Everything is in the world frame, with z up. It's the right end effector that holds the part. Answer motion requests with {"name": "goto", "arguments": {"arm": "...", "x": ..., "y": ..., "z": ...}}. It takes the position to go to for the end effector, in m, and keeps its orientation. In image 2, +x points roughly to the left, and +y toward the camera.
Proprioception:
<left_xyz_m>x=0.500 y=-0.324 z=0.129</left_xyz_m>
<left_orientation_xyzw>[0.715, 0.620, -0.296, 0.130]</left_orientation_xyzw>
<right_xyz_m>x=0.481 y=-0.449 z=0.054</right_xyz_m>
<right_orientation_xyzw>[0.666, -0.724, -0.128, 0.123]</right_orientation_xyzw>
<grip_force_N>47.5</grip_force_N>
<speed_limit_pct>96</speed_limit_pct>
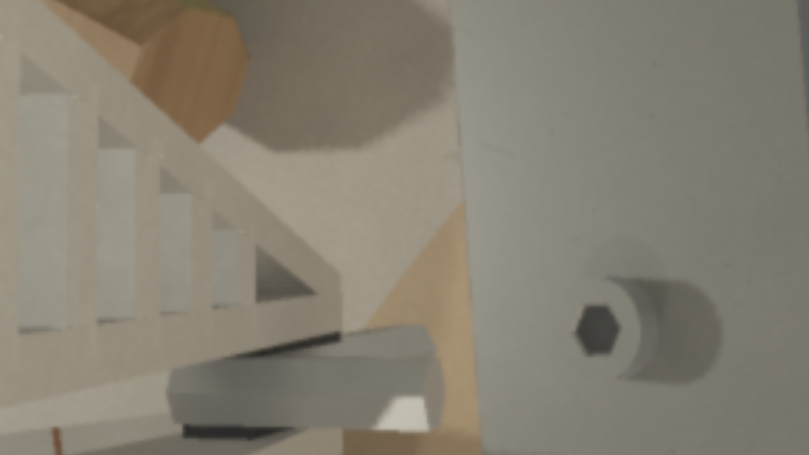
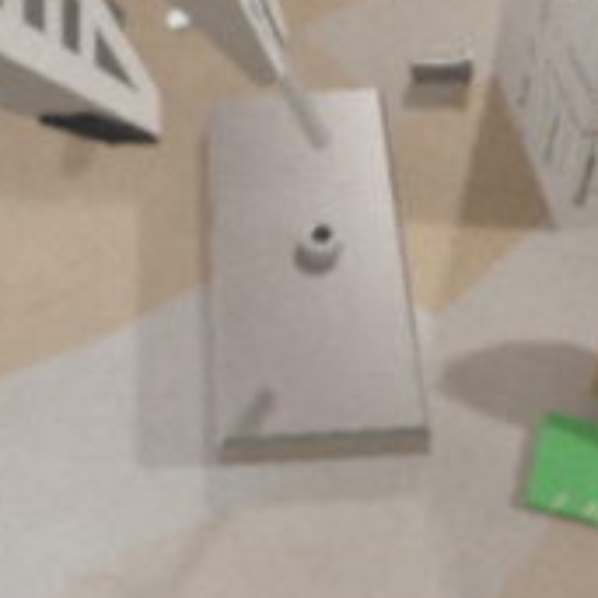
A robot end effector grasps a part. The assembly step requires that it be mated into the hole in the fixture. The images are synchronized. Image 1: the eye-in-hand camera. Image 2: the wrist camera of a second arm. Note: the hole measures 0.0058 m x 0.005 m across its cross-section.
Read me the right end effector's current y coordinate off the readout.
-0.449 m

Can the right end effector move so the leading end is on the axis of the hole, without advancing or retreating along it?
{"name": "goto", "arguments": {"arm": "right", "x": 0.481, "y": -0.449, "z": 0.054}}

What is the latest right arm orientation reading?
[0.666, -0.724, -0.128, 0.123]

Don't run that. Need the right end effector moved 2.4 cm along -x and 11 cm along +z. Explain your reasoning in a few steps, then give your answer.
Now at x=0.481 y=-0.449 z=0.054
Move by x=-0.024 y=0.000 z=0.110
x: 0.481 - 0.024 = 0.457
y: -0.449 + 0.000 = -0.449
z: 0.054 + 0.110 = 0.164
Final answer: {"name": "goto", "arguments": {"arm": "right", "x": 0.457, "y": -0.449, "z": 0.164}}
